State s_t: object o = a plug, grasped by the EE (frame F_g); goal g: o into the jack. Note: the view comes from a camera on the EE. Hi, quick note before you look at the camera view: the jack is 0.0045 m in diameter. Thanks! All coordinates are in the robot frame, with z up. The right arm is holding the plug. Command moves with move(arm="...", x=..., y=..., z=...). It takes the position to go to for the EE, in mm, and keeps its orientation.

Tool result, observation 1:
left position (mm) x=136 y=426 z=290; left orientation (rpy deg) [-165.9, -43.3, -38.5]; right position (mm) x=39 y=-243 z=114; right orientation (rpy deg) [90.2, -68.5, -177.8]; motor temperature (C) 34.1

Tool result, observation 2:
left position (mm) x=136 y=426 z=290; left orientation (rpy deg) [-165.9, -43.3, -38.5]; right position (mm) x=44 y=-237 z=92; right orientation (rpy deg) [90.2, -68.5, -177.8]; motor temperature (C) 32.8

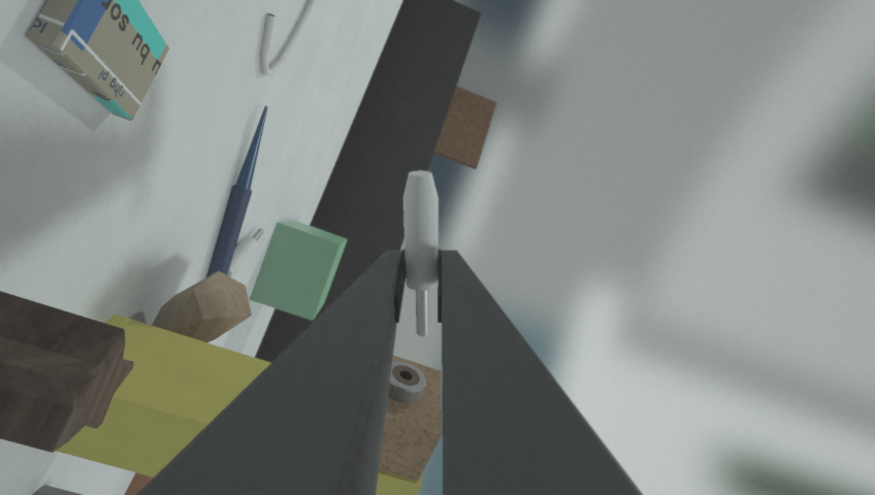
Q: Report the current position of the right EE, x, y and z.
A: x=44 y=-237 z=92
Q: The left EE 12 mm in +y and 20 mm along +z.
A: move(arm="left", x=136, y=438, z=310)
